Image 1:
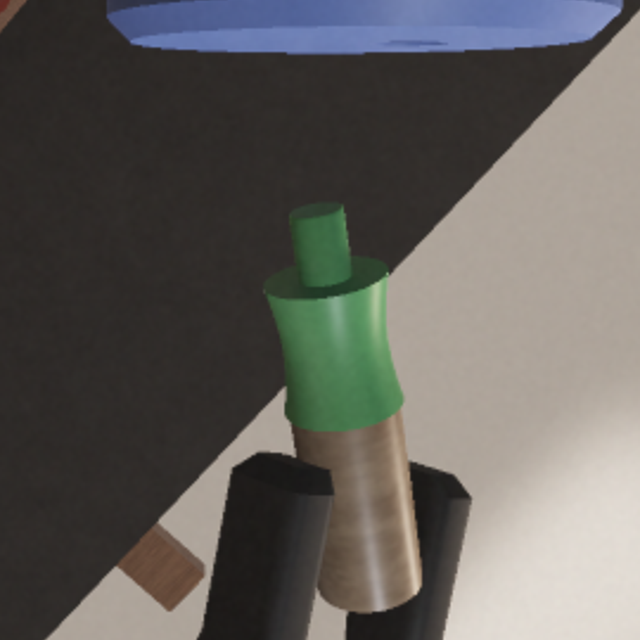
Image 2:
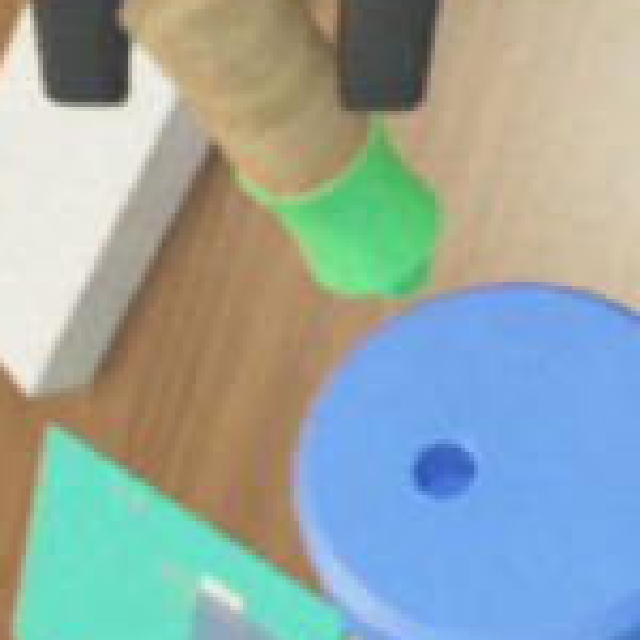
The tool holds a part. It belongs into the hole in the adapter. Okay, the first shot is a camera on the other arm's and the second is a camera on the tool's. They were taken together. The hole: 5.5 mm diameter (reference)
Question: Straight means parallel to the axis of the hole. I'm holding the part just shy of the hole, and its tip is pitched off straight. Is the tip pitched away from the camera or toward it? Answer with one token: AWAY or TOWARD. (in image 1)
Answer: TOWARD
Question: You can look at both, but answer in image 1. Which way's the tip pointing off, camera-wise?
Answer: Toward the camera.
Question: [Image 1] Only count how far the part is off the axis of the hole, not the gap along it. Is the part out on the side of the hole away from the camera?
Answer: Yes
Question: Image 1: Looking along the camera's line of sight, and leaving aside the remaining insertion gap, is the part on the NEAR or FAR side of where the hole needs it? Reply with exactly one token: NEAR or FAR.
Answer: FAR
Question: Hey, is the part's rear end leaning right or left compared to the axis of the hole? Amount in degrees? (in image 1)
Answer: Right, 9°
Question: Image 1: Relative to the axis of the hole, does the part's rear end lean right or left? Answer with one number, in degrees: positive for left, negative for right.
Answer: -9
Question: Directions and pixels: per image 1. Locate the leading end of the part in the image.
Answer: [315, 210]
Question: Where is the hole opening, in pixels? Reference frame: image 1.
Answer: [408, 43]
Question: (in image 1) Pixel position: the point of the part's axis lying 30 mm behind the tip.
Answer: [357, 500]
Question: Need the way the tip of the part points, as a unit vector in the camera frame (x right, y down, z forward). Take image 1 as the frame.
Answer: [-0.19, -0.91, -0.38]
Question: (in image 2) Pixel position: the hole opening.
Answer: [444, 467]
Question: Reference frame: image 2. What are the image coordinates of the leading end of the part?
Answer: [402, 273]
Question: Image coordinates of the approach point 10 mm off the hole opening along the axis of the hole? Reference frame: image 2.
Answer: [430, 411]
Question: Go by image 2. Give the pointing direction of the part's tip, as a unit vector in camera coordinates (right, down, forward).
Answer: [0.42, 0.43, 0.80]
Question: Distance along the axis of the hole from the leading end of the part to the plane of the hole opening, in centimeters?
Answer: 1.38 cm
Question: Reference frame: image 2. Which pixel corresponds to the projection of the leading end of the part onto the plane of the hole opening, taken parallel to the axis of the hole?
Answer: [423, 358]
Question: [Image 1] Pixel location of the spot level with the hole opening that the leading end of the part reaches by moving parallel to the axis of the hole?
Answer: [320, 50]
